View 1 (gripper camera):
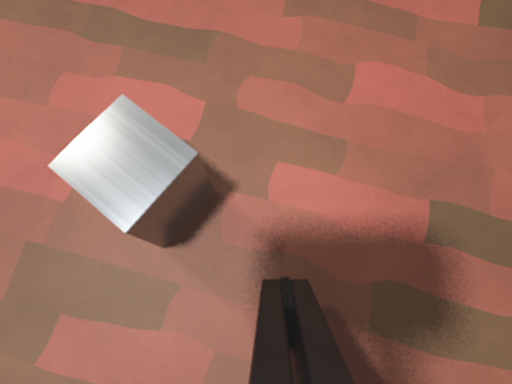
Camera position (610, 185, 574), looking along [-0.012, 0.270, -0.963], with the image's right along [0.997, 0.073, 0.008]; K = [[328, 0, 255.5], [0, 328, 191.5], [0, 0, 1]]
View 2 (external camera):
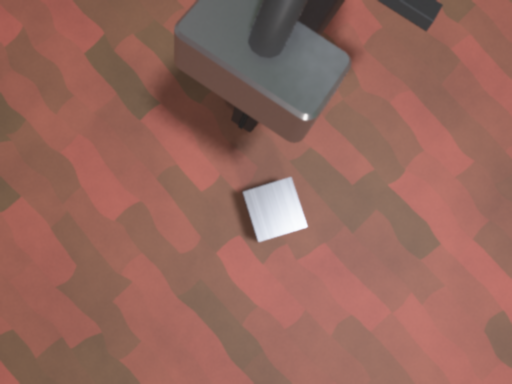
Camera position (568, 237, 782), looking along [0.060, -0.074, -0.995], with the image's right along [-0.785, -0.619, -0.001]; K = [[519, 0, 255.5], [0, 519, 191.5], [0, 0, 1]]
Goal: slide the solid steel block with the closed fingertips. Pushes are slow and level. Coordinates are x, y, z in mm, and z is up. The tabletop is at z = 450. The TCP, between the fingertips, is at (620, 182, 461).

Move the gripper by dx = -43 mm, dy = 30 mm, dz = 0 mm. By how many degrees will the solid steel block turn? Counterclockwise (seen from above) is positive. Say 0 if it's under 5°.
0
